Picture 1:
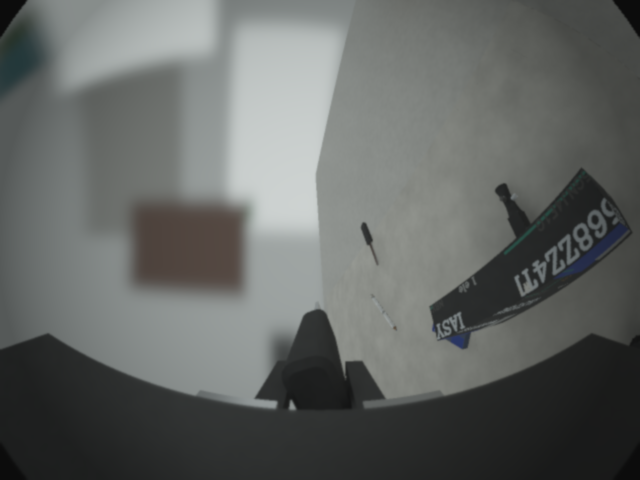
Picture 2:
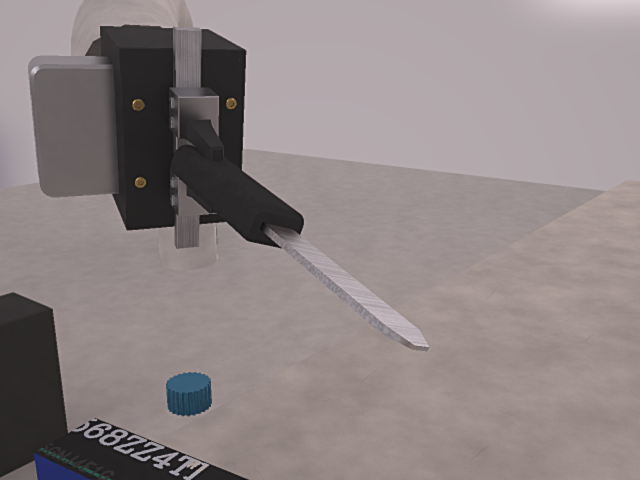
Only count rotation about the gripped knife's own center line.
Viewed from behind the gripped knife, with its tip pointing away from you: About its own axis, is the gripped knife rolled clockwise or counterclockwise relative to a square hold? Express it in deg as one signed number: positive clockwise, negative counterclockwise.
-20
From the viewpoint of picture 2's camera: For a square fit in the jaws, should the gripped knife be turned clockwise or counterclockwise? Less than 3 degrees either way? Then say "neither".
Counterclockwise
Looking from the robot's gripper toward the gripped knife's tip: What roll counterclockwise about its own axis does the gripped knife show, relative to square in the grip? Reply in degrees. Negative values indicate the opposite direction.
20
